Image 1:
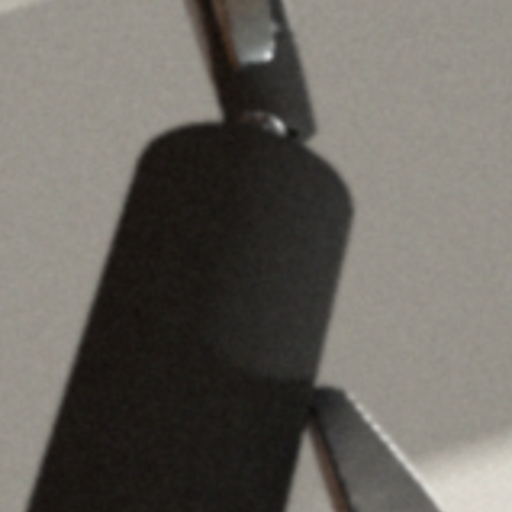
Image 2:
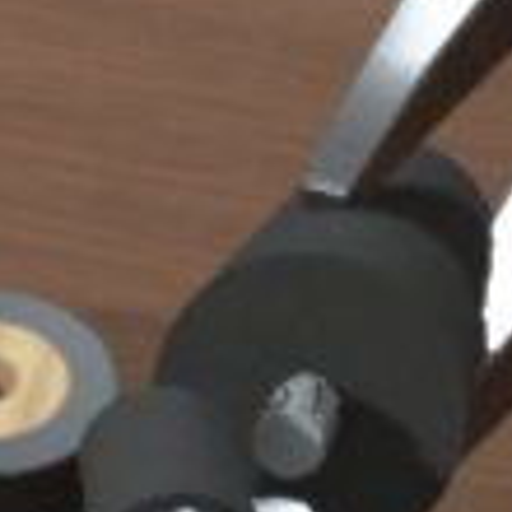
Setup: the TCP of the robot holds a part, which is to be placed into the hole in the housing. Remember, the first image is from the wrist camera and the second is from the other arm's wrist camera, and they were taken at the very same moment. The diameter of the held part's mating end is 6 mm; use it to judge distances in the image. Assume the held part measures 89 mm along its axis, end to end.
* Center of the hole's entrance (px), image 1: (272, 138)
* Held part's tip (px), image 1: (261, 127)
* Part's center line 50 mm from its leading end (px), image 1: (165, 480)
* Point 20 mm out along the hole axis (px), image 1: (305, 281)
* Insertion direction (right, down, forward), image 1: [-0.17, -0.91, 0.37]
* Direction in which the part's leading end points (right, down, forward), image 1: [0.26, -0.75, 0.61]
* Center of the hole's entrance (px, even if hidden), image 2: (156, 447)
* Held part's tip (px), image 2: (288, 444)
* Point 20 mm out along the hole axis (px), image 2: (130, 294)
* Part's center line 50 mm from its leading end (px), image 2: (355, 311)
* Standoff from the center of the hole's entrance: 2.4 mm
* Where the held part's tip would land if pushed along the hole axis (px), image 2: (293, 463)
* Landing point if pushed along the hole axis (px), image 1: (257, 110)

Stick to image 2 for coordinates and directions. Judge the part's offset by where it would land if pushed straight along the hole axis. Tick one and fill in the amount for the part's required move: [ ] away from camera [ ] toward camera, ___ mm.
Toward camera, 4.6 mm

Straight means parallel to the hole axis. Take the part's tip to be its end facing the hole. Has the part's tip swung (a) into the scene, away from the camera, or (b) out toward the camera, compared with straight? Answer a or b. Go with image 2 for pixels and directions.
b

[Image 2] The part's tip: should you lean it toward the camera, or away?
away

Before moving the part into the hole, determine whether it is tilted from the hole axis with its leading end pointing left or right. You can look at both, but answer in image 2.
Left

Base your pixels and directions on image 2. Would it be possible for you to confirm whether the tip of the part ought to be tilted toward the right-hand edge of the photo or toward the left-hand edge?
It ought to be tilted toward the right-hand edge.
